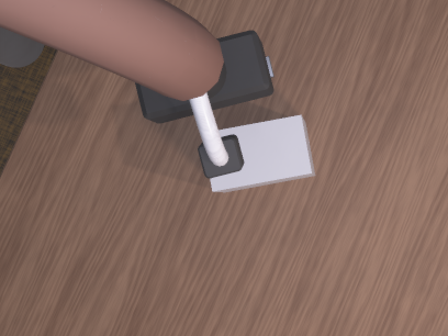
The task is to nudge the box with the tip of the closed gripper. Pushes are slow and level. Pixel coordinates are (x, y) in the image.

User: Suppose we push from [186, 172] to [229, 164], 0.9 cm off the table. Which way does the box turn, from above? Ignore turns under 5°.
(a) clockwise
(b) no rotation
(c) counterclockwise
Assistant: b
